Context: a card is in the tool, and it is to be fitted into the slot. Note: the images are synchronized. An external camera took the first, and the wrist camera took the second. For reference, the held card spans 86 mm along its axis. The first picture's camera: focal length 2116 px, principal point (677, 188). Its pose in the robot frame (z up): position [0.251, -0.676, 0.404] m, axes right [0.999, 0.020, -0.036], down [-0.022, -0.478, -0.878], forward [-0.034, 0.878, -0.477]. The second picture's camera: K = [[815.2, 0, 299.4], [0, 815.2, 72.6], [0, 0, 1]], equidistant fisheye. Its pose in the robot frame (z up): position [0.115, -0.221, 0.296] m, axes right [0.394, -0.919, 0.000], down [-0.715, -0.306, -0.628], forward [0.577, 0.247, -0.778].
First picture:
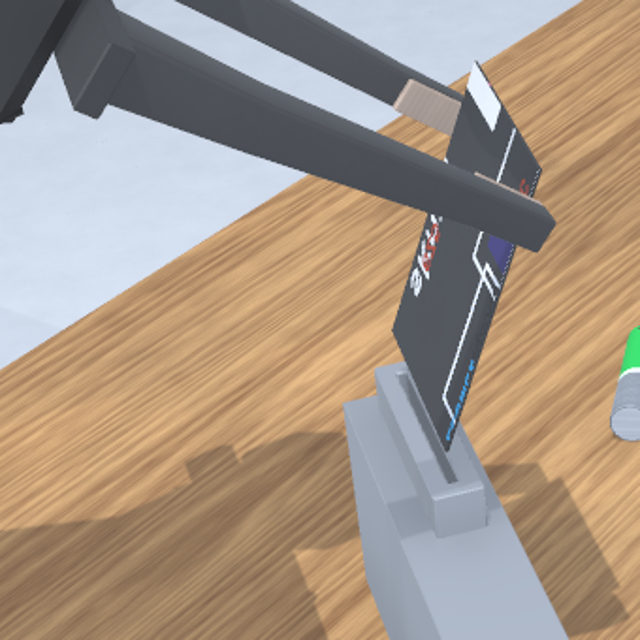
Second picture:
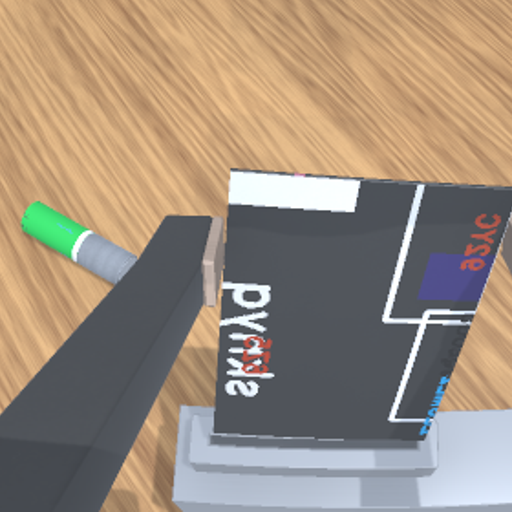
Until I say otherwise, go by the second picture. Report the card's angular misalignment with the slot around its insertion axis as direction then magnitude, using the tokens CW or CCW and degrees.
CCW 2
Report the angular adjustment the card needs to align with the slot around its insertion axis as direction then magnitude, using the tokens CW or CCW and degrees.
CW 2
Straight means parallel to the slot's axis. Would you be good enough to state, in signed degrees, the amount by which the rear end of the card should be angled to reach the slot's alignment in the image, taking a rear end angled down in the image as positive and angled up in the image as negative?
+19°
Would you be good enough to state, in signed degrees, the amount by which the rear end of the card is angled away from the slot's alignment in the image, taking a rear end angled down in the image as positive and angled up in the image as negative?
-19°
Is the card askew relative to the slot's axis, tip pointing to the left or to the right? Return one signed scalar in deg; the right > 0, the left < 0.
-6
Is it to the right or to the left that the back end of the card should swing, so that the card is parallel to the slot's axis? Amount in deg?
6 deg left
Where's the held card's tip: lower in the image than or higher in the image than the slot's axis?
Lower
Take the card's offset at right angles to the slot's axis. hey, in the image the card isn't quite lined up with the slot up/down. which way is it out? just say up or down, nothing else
down
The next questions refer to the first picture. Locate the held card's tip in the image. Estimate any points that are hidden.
(418, 389)
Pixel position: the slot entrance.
(426, 424)
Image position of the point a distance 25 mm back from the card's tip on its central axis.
(443, 313)
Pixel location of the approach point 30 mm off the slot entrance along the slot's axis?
(416, 330)
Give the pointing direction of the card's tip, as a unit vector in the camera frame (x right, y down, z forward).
[-0.31, 0.85, 0.43]
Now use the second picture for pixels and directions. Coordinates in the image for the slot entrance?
(314, 443)
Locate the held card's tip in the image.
(320, 437)
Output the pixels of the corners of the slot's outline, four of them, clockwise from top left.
(210, 434), (417, 439), (418, 448), (209, 443)
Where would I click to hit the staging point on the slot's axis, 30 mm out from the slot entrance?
(316, 415)
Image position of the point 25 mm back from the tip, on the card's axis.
(334, 380)
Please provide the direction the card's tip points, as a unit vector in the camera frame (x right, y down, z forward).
[-0.11, 0.84, 0.53]
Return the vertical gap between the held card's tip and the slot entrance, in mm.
12
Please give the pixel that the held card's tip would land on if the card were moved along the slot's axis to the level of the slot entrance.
(319, 447)
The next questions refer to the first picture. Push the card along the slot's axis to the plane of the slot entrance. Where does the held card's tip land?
(423, 428)
